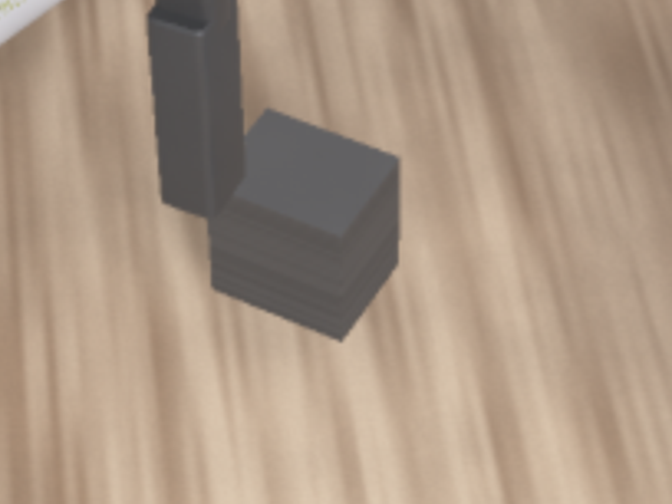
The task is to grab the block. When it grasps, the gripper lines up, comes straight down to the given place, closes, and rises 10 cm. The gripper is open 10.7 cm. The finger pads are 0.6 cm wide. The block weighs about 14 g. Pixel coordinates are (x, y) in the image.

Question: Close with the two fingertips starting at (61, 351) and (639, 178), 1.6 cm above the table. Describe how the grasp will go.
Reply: A finger catches its edge, and pushes it aside.
